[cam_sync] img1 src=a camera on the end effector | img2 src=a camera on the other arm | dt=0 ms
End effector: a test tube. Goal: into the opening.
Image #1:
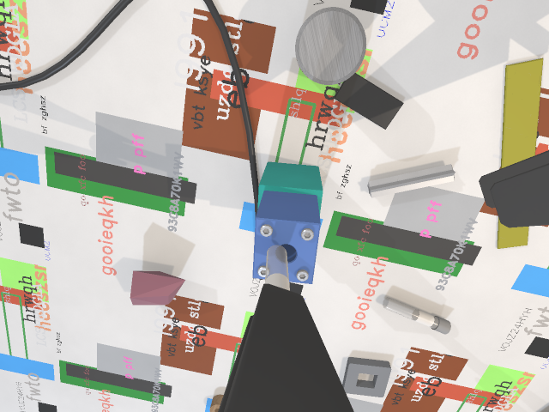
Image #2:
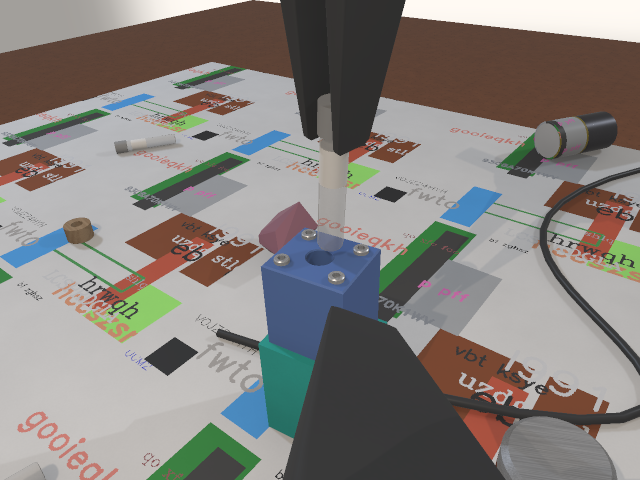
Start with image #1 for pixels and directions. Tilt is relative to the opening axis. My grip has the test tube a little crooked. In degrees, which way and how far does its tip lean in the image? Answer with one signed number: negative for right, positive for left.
3.7°
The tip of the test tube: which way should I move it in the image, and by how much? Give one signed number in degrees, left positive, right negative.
-3.7°
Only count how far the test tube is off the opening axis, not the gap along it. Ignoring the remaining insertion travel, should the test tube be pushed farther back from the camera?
Yes.
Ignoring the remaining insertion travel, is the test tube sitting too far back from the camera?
No.
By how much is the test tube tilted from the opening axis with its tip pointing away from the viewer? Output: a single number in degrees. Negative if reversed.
+5.5
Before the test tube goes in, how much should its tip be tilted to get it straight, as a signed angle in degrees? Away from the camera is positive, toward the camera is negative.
-5.5°
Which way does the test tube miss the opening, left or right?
left
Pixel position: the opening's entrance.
[286, 253]
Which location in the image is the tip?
[276, 253]
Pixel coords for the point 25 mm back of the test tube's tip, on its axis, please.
[277, 281]
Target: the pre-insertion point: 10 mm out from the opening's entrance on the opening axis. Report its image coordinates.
[285, 265]
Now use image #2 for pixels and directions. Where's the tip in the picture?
[330, 244]
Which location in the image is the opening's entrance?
[319, 257]
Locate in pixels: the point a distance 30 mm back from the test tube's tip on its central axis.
[333, 173]
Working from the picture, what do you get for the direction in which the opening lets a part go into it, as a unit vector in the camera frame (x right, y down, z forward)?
[0.02, 0.83, 0.55]
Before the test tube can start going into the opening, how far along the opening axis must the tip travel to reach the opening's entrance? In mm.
3.7 mm
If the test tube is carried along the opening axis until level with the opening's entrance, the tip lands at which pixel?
[330, 252]
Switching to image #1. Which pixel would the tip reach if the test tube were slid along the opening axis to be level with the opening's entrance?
[277, 249]
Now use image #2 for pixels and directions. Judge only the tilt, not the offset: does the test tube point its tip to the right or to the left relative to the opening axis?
Left
